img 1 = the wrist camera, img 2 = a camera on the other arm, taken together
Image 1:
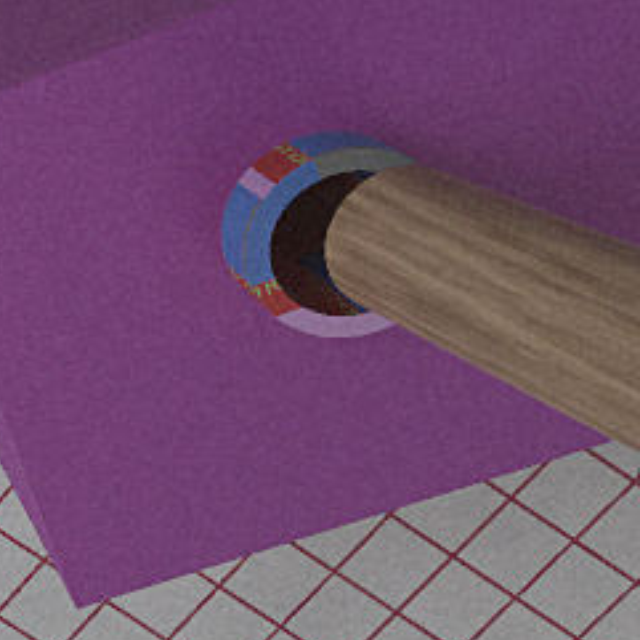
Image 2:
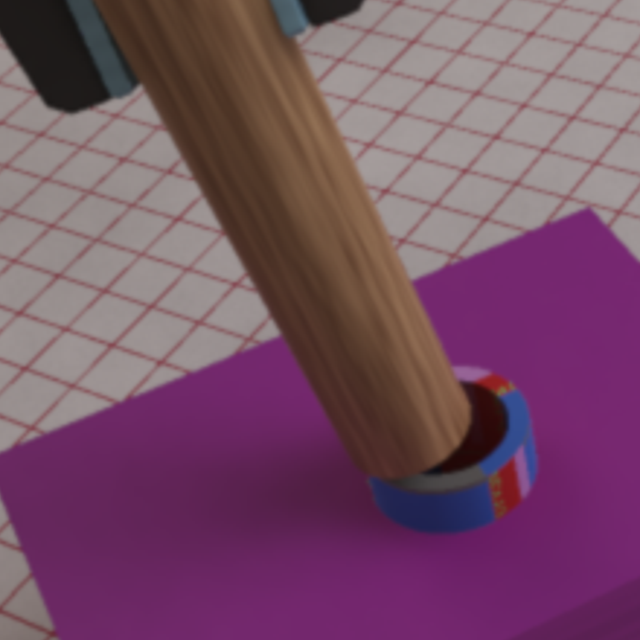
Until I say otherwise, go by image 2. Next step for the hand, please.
Swing the held workpiece's tail end 10 degrees right, pivoting on its leading end. Shift the held workpiece 3.7 mm right and 0.6 mm farther from the camera. Then push it straight in.

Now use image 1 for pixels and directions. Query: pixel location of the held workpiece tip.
(399,237)

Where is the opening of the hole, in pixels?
(350,244)

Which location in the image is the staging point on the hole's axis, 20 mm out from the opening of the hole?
(444,311)

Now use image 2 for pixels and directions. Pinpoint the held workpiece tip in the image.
(408,428)

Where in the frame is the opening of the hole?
(443,426)

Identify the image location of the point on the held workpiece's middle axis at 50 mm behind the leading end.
(212,47)

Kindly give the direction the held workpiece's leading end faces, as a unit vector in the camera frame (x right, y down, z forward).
[0.28, 0.65, 0.71]

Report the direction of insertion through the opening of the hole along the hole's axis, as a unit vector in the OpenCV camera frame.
[0.11, 0.68, 0.72]

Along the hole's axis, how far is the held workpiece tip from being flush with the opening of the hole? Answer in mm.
1.4 mm

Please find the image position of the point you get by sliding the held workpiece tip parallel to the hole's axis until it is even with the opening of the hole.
(410,437)

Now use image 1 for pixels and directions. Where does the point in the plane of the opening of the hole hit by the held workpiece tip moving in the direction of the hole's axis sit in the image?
(392,233)

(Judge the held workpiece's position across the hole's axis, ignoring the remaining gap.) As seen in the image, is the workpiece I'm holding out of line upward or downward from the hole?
upward

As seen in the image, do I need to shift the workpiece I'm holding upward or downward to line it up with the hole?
downward
